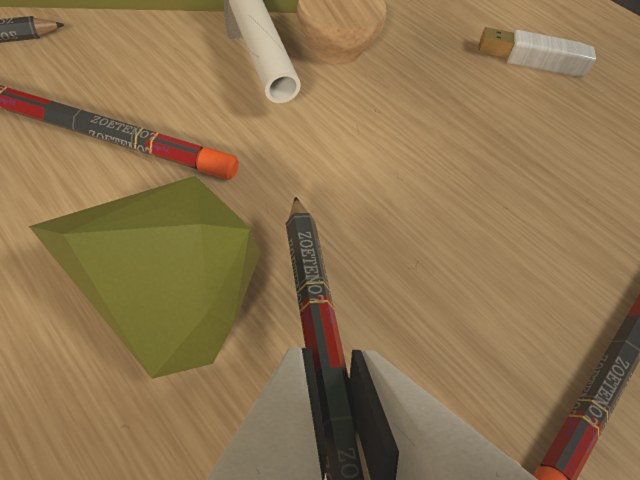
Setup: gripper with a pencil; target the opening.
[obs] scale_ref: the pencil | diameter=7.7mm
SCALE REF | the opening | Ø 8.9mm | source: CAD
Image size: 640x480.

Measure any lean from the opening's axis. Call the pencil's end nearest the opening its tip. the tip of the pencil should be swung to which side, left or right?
left
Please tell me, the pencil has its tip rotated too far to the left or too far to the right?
Too far to the right.
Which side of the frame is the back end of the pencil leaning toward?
Left
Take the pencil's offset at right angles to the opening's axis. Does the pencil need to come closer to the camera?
No.
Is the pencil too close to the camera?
Yes.
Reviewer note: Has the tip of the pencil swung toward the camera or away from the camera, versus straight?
The tip has swung 10.5° away from the camera.
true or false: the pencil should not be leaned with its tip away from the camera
true
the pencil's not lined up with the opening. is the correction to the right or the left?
to the right
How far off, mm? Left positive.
8.5 mm
